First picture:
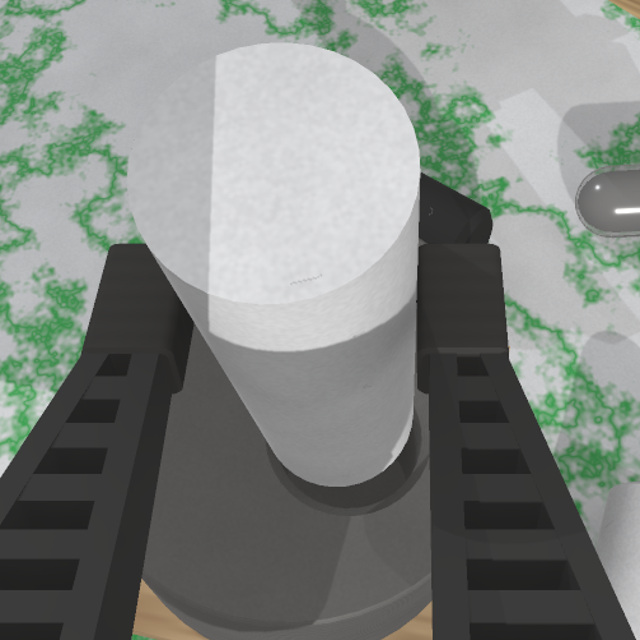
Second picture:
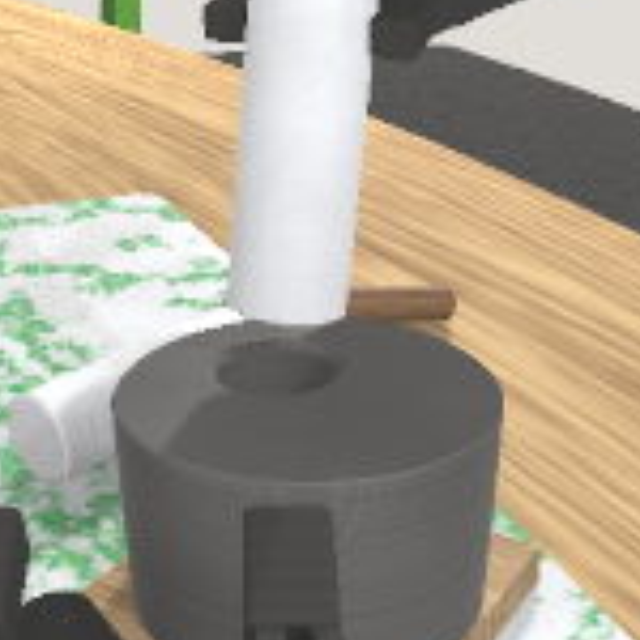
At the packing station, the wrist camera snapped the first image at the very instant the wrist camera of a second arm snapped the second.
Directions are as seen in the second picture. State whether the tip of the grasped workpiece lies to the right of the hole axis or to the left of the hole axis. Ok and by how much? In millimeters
Right, 2.4 mm
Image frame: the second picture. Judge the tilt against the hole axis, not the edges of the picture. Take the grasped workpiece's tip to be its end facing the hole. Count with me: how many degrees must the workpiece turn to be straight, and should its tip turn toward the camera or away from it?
4 degrees, away from the camera.
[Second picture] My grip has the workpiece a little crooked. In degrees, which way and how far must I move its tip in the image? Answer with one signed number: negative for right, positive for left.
-6°
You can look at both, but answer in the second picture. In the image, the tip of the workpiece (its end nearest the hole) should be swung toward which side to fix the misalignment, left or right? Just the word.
right
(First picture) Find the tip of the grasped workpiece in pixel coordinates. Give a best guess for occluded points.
(338, 412)
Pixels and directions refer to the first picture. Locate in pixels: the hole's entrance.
(349, 432)
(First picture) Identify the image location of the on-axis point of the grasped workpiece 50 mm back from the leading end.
(315, 325)
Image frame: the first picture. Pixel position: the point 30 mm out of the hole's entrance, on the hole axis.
(352, 375)
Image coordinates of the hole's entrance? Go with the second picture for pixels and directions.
(276, 365)
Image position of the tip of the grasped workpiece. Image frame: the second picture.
(285, 310)
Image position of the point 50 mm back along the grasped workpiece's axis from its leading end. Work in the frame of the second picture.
(304, 95)
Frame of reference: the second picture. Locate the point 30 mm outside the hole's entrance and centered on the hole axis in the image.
(273, 244)
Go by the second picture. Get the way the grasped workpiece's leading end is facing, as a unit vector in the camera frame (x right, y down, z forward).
[-0.07, 0.88, 0.48]
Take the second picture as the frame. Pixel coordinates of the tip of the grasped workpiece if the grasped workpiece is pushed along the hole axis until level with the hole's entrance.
(286, 365)
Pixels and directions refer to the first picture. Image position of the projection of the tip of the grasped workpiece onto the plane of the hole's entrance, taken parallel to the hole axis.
(337, 436)
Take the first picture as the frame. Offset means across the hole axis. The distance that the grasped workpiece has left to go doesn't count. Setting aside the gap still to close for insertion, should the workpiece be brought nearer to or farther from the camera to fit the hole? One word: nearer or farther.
farther
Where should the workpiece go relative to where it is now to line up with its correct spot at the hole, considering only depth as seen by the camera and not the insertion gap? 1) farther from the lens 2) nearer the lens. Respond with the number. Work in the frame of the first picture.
1
